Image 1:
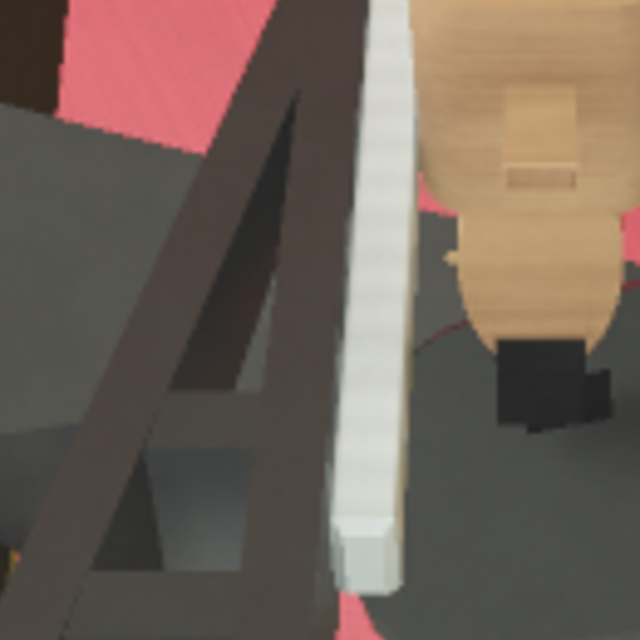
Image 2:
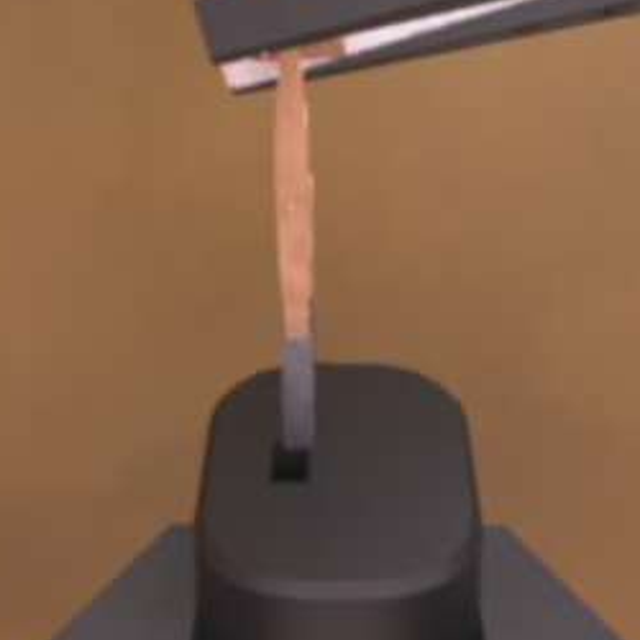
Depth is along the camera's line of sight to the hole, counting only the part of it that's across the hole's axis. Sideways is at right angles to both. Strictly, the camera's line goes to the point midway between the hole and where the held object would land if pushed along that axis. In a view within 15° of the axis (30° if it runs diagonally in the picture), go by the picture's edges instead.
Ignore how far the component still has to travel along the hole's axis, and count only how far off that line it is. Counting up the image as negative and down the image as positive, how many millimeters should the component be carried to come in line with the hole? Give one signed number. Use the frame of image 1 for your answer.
-1.1 mm

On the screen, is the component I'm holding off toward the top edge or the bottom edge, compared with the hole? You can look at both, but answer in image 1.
bottom

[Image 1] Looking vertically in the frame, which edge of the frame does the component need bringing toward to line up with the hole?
The top edge

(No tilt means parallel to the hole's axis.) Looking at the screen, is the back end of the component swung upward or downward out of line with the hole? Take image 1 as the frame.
upward

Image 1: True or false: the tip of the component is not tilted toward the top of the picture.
True

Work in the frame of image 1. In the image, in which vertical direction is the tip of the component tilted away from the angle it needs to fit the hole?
Down

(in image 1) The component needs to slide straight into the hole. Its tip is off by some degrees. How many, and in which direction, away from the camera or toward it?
20 degrees, away from the camera.
